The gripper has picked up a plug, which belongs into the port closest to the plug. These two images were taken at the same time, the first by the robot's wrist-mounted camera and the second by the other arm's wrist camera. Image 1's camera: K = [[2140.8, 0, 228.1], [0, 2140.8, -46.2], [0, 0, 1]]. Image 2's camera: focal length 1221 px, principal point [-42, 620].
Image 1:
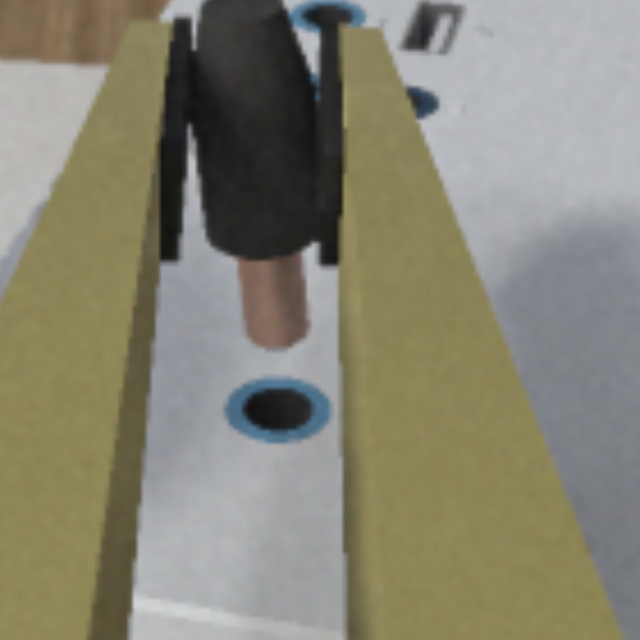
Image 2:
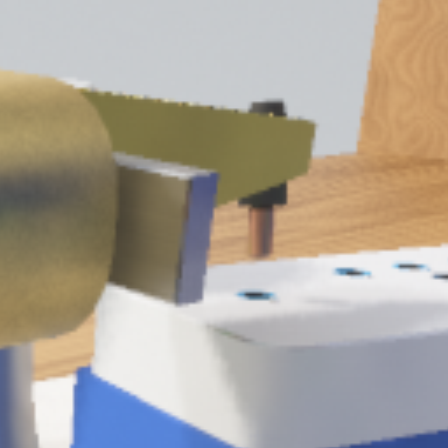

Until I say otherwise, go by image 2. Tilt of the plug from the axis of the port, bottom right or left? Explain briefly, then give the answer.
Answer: Bottom at [259, 258]
30 mm back along its center line: [267, 108]
If it were straight, that would be at [277, 108]
The difference has a component of 10.5 px left
At about 4.94 px/mm, that's 10.5 / 4.94 = 2.1 mm
Its upper end leans asin(2.1 / 30) = 4° that way, so its bottom points right
=> right

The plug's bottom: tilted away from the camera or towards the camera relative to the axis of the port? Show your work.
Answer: If it were straight, the plug would be seen about 80° from end-on
It's seen about 83° from end-on
Its upper end leans 83 - 80 = 3° away from the camera, so its bottom points towards the camera
=> towards

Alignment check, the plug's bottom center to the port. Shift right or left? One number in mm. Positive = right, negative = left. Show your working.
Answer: Bottom at [259, 258], port at [257, 295]
Gap along the axis ≈ 8.1 mm
Pushed straight in, it lands at [254, 296]
Its miss has a component of 2.3 px left
Scale that way ≈ 4.63 px/mm
Offset = 2.3 / 4.63 = 0.5 mm
=> +0.5

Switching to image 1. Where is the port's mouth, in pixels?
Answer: [278, 409]

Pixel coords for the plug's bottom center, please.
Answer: [278, 337]

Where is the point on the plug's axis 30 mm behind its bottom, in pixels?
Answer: [243, 19]

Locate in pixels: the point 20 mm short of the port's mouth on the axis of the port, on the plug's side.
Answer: [277, 210]

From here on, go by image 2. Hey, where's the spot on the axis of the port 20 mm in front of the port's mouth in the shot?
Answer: [268, 200]

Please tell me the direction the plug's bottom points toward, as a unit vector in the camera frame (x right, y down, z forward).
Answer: [0.04, 0.92, 0.39]

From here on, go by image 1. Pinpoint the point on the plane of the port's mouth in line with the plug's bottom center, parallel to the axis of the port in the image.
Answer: [278, 415]

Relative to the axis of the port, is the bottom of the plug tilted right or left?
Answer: right

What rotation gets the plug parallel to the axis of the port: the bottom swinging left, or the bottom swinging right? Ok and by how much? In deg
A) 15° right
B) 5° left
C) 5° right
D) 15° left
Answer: B
